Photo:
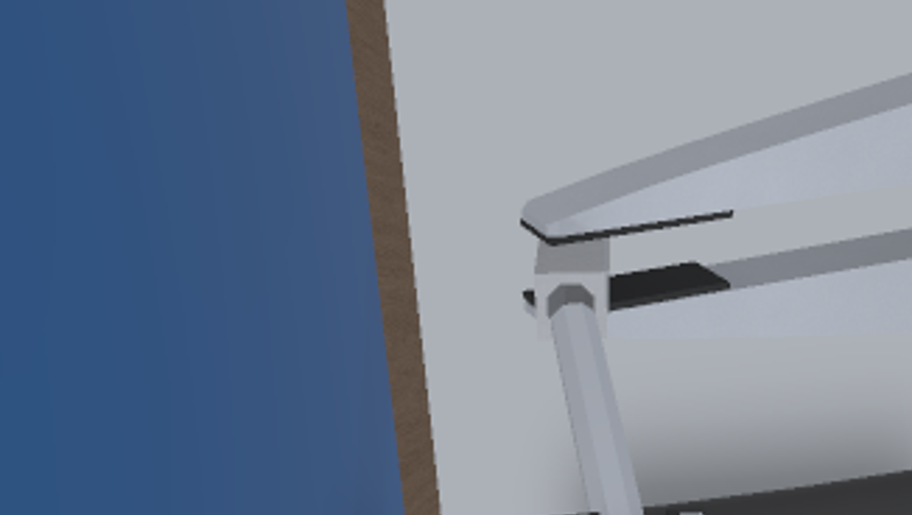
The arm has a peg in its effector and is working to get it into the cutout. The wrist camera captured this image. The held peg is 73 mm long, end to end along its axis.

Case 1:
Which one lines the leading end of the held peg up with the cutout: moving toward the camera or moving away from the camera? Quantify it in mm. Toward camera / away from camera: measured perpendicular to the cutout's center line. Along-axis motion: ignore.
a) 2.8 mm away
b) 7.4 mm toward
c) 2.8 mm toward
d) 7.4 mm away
a
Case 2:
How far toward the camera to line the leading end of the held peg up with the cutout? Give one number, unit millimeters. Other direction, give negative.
-2.8
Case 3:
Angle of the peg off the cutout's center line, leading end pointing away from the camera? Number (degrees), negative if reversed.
-16
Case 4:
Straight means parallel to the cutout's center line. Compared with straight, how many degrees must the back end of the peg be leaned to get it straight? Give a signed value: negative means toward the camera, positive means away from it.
-16°
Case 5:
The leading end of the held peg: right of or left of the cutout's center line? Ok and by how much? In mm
0.5 mm right
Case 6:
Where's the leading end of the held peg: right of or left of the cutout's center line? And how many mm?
0.5 mm right
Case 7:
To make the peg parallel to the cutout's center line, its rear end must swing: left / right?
Left
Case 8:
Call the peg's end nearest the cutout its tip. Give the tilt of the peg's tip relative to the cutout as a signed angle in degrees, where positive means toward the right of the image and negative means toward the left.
-11°
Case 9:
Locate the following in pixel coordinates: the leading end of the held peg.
x=573, y=320
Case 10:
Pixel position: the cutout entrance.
x=570, y=306
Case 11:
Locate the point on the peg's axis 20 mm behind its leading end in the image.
x=591, y=402
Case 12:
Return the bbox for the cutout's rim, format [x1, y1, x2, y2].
[546, 283, 595, 329]
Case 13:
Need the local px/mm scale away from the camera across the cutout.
5.5
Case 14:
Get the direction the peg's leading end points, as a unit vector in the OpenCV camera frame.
[-0.14, -0.73, 0.67]
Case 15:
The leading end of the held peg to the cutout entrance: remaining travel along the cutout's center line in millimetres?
12.7 mm
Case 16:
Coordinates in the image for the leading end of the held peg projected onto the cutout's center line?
x=568, y=336
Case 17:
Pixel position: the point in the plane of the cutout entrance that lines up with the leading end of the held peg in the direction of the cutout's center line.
x=575, y=291
